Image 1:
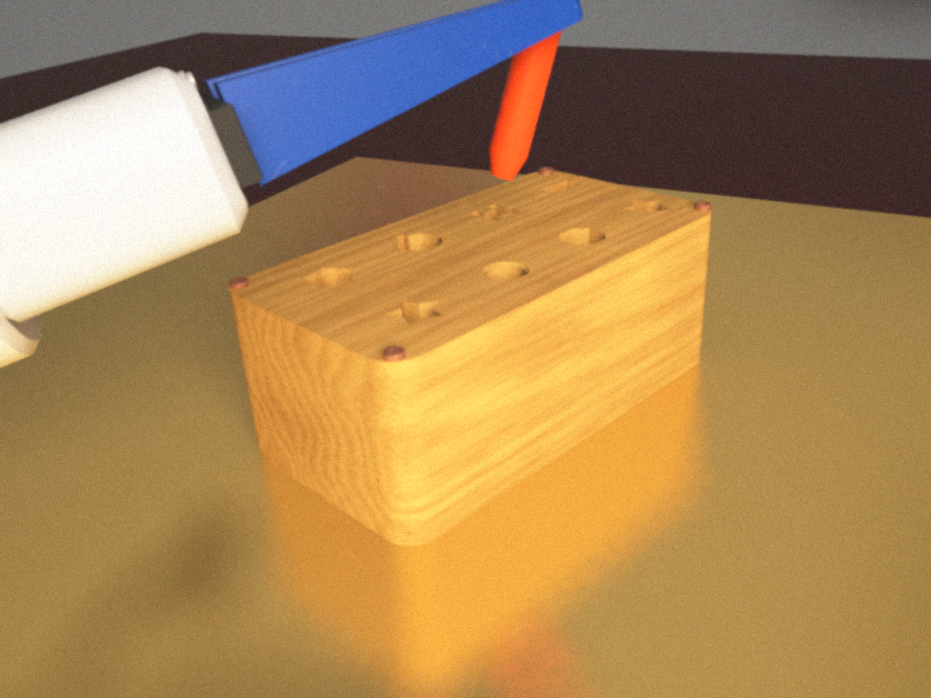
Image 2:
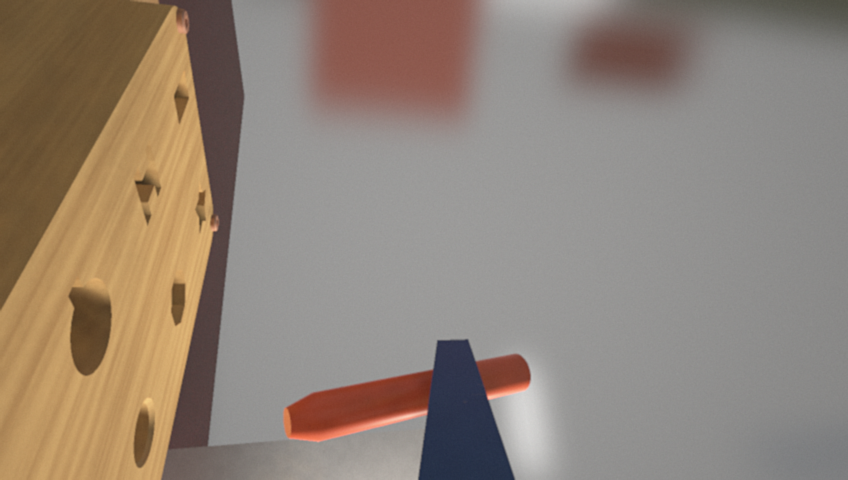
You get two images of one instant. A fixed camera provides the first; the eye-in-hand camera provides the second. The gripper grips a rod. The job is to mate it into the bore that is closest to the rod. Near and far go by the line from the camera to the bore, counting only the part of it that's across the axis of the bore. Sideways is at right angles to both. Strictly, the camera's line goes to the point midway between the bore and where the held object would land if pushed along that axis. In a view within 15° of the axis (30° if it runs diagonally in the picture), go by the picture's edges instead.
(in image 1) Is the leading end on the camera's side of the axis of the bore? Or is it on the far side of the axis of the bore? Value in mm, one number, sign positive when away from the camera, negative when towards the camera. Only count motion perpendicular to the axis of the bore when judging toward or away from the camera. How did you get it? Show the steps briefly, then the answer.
Image 1: leading end at (502, 175), bore at (506, 270)
Image 2: leading end at (287, 422), bore at (144, 432)
Let g be the gap along the axis, d the offset away from image 1's camera, and s the offset to the right in image 1
s ≈ -0.3 mm
In image 1 it looks 30.6 mm out along the axis: 0.92 g + 0.39 d = 30.6
In image 2 it looks 0.2 mm across the axis (down is positive): -0.95 d - 0.31 s = 0.2
Solving: g = 33.3 mm, d = -0.1 mm
Answer: -0.1

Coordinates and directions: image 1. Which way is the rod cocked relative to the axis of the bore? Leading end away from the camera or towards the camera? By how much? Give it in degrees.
3° towards

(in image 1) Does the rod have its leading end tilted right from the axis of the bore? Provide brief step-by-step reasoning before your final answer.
Leading end at (502, 175)
30 mm back along its center line: (526, 83)
If it were straight, that would be at (499, 81)
The difference has a component of 27.4 px right
At about 3.24 px/mm, that's 27.4 / 3.24 = 8.5 mm
Its back end leans asin(8.5 / 30) = 16° that way, so its leading end points left
Answer: no
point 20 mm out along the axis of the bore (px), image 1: (504, 214)
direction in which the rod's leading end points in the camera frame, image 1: [-0.24, 0.88, 0.41]
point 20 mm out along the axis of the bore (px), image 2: (232, 425)
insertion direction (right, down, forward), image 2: [-0.97, -0.02, -0.24]
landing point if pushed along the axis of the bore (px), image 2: (144, 433)
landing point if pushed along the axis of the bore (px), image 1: (505, 270)
